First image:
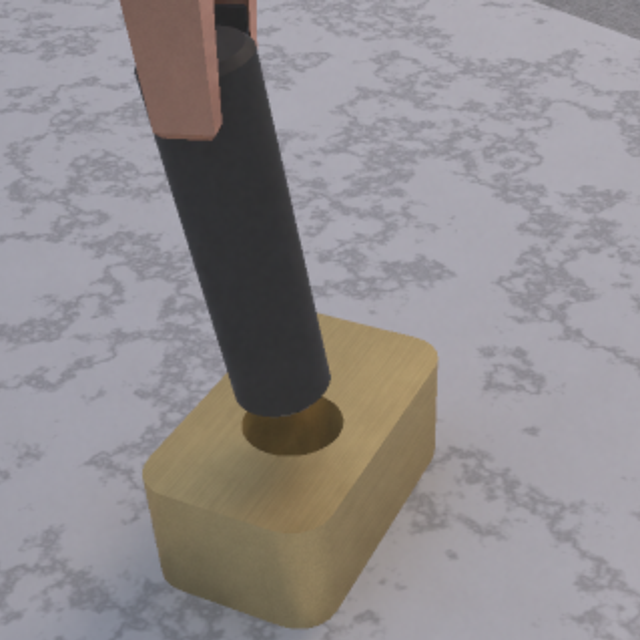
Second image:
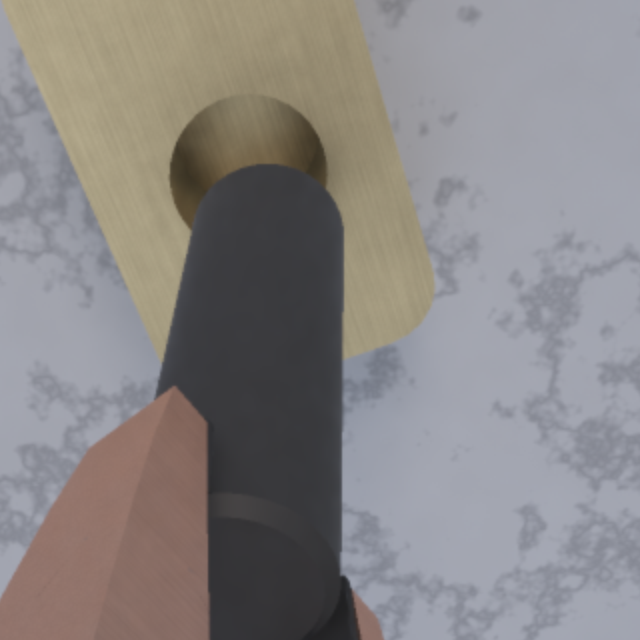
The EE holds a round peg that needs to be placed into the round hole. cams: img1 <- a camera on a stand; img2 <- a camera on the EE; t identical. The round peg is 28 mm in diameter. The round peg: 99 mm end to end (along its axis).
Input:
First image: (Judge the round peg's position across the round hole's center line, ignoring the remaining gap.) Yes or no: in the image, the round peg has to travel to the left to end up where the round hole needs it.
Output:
No

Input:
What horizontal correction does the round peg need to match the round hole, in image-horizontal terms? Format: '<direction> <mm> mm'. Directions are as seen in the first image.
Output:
right 2 mm

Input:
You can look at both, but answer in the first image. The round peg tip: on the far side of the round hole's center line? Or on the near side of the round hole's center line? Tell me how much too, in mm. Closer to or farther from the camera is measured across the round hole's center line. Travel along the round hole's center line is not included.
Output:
Near side, 6 mm

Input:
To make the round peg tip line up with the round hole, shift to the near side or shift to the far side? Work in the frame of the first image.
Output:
Far side

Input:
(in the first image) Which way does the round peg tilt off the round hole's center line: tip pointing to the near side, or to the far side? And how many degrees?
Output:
Far side, 2°

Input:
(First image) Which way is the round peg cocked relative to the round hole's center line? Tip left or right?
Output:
Right

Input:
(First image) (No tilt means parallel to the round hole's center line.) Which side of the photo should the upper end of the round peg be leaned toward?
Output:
The right.
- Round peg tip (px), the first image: (283, 389)
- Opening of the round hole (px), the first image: (292, 422)
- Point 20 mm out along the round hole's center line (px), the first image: (288, 369)
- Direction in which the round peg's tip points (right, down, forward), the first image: [0.15, 0.70, 0.70]
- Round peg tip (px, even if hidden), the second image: (268, 233)
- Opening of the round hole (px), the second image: (248, 177)
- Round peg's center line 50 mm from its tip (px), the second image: (251, 378)
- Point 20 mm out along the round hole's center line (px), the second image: (248, 208)
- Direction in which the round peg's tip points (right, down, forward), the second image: [0.09, -0.67, 0.74]
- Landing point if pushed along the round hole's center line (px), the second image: (266, 204)
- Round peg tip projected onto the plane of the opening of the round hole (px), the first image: (287, 436)
